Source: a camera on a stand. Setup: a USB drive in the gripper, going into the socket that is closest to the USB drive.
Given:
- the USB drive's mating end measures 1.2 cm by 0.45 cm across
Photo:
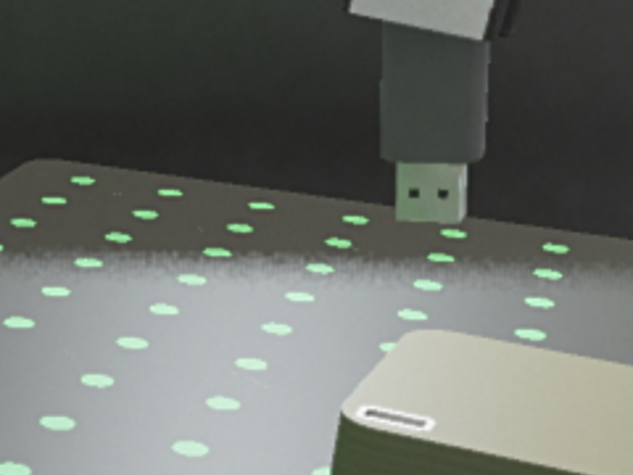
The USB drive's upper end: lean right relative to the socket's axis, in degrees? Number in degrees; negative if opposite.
-9
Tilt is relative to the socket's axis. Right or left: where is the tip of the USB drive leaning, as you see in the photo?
right
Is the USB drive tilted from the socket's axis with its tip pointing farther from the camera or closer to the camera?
farther
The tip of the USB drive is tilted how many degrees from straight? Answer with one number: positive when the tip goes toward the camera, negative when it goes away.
-7°
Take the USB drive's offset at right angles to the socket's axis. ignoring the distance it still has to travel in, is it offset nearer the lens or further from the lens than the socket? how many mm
nearer the lens, 4 mm
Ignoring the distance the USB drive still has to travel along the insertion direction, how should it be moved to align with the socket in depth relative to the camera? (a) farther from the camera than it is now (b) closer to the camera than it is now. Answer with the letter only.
a
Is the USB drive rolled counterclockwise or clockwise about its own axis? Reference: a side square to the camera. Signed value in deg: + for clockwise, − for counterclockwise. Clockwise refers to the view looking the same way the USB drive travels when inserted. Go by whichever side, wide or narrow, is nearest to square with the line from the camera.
+13
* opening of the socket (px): (395, 418)
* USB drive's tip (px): (430, 217)
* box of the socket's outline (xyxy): [361, 407, 429, 429]
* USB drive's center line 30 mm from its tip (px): (434, 60)
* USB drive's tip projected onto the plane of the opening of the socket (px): (390, 424)
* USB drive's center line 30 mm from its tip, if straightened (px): (461, 56)
